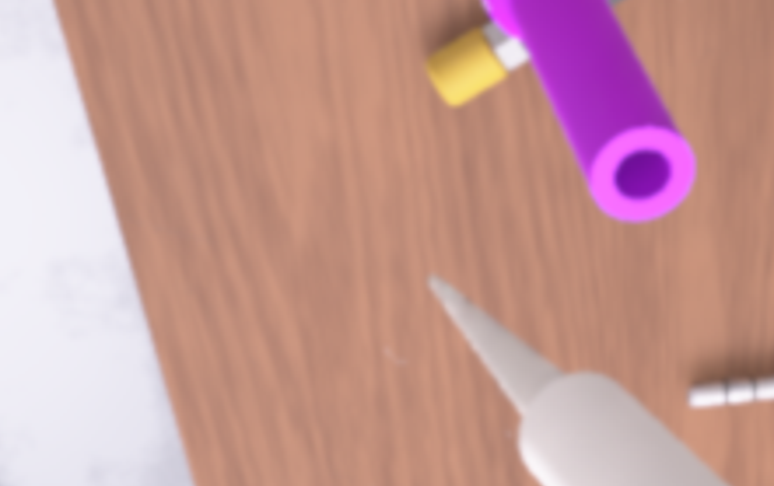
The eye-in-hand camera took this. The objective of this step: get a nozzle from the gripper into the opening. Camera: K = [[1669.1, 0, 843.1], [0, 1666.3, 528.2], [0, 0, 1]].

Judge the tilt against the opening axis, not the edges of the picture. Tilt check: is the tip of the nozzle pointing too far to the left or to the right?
left
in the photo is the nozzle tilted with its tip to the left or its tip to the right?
left
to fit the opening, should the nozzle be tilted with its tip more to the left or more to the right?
right
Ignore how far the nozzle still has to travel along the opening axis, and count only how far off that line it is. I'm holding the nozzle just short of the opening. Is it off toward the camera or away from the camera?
It's off toward the camera.
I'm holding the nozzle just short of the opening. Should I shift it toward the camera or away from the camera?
I should shift it away from the camera.
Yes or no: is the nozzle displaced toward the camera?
Yes
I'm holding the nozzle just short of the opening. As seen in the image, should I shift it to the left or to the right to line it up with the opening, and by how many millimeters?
To the right, 33.1 mm
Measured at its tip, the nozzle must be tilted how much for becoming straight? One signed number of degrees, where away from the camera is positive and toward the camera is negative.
-14.2°
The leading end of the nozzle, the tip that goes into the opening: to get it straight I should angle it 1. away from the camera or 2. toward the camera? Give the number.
2
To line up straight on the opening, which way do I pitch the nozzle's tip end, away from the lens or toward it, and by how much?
Toward the lens, 14.2°
